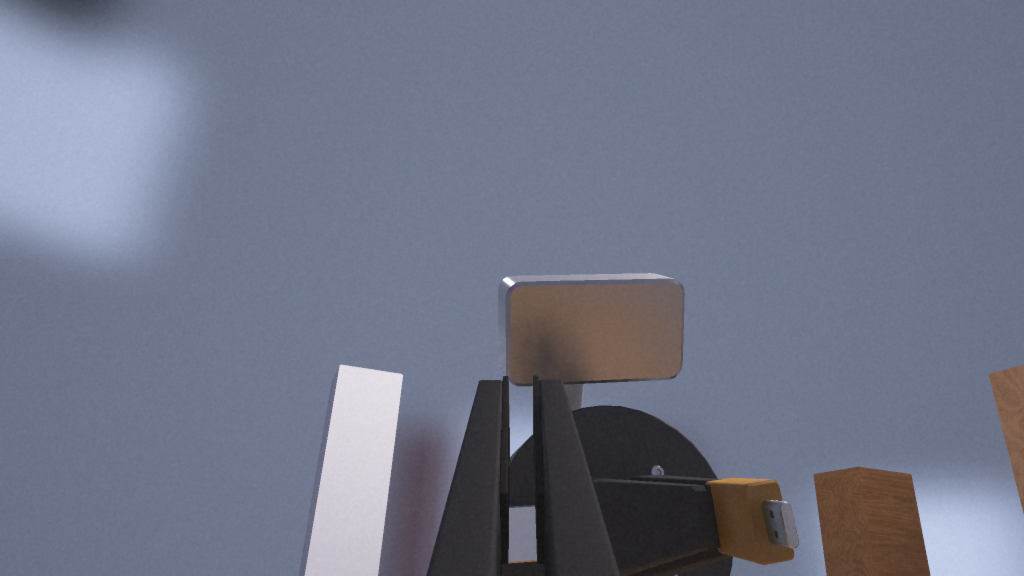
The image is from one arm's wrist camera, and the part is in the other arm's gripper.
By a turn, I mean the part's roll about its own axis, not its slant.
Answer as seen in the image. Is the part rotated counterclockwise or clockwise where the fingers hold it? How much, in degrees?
5 degrees counterclockwise
